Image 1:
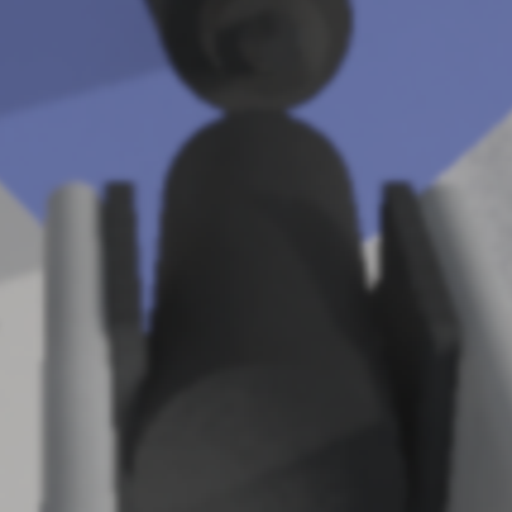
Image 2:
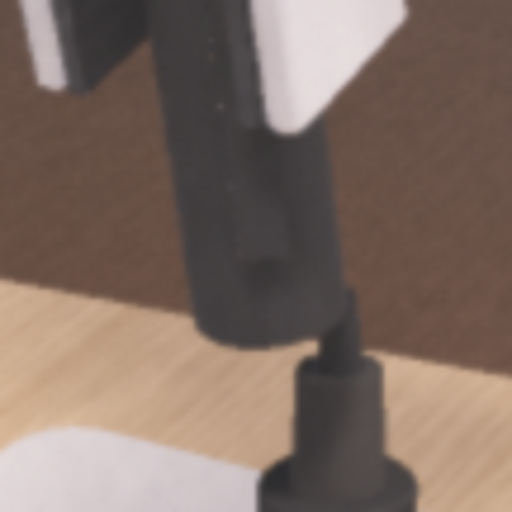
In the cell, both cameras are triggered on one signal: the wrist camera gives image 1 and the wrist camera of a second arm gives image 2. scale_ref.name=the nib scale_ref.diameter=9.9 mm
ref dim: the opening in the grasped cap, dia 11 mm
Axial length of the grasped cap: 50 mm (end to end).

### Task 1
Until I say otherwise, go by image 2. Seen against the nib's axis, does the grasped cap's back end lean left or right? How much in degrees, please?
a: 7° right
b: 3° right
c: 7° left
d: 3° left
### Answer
c
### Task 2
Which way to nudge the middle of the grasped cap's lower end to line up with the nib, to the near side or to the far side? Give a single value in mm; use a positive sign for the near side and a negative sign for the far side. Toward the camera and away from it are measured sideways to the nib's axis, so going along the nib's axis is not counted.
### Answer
-8.9
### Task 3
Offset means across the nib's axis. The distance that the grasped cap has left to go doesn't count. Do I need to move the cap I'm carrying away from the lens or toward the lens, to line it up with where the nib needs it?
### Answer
I need to move it away from the lens.
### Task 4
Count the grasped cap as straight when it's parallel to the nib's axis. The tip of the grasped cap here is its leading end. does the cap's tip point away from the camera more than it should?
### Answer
yes
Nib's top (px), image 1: (281, 54)
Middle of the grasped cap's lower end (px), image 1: (257, 200)
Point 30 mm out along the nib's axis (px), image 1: (329, 115)
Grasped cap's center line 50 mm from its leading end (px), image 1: (268, 489)
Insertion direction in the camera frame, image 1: [0.00, -0.15, 0.99]
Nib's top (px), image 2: (341, 291)
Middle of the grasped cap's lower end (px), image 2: (271, 315)
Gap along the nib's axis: 1.1 mm
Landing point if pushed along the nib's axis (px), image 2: (271, 326)
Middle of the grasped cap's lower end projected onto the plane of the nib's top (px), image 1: (256, 197)
